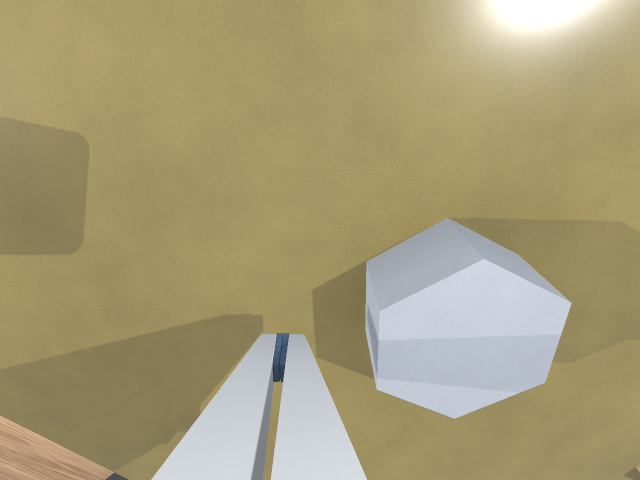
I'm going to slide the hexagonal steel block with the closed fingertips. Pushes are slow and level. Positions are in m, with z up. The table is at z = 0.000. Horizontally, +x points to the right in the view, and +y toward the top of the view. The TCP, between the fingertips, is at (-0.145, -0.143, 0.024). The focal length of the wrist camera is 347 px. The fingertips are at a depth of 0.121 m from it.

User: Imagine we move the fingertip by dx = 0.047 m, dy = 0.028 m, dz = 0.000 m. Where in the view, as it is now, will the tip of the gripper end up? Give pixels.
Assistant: (430, 272)

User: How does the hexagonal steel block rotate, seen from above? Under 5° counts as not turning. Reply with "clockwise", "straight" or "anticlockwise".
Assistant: clockwise

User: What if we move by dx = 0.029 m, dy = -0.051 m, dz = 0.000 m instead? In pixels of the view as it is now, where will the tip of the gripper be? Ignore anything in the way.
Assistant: (358, 435)

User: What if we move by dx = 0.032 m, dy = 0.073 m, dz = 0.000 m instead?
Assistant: (393, 123)

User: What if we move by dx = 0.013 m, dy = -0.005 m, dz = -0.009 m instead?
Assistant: (319, 333)

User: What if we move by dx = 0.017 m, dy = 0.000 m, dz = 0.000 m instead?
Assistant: (332, 340)
